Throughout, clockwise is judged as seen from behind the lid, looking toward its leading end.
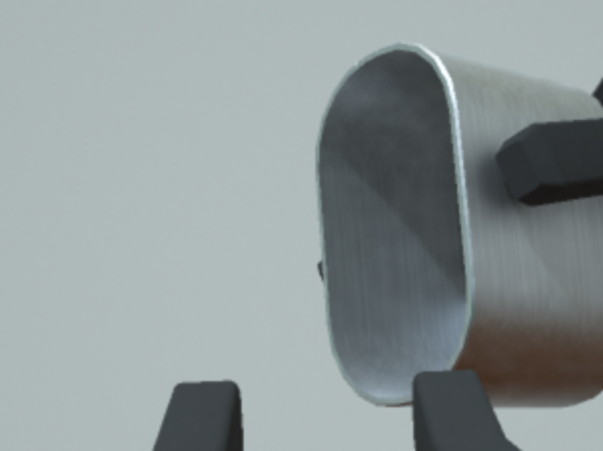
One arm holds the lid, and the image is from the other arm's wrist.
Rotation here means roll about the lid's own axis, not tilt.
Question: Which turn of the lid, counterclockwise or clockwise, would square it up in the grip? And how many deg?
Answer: Clockwise, 11 degrees

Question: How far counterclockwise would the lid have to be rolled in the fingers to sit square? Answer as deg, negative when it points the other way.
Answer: -11
